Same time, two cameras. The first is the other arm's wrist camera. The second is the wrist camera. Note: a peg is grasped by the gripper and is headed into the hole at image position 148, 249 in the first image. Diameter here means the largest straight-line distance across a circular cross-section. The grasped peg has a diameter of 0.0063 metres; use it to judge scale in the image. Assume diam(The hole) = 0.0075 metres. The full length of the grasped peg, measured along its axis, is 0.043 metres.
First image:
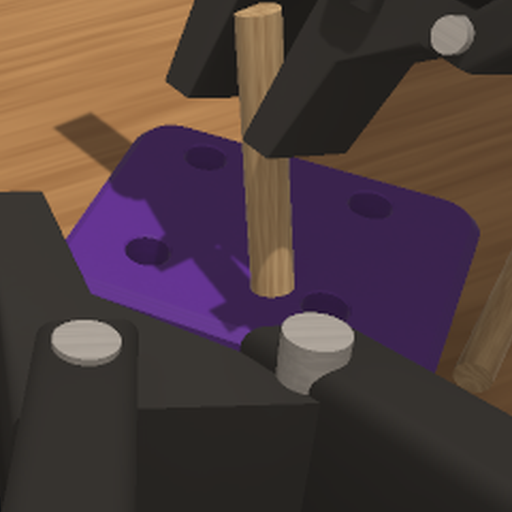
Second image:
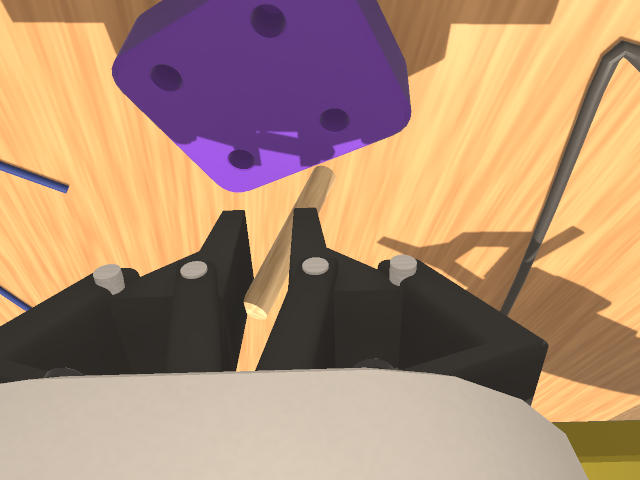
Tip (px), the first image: (272, 287)
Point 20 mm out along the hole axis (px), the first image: (163, 152)
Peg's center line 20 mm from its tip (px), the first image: (266, 166)
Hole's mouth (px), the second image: (241, 160)
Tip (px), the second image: (324, 174)
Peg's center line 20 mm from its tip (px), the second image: (295, 230)
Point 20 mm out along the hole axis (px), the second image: (229, 214)
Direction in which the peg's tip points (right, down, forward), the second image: [0.35, -0.75, 0.56]
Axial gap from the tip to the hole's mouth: 8.0 mm
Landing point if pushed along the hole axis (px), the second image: (325, 153)
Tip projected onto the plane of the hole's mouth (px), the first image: (263, 325)
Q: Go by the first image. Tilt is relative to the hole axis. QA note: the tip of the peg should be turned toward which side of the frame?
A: Left
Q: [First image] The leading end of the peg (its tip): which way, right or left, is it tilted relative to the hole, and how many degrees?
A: Right, 14°
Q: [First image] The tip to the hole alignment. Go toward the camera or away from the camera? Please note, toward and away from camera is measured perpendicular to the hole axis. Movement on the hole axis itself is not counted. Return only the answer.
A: Away
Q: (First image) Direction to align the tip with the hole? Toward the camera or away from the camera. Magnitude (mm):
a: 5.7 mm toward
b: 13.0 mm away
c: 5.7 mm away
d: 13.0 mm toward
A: b
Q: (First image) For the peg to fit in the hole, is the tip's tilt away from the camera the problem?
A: No
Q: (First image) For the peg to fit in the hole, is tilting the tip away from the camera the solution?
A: Yes
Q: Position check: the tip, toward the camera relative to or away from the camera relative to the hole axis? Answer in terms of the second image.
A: Toward
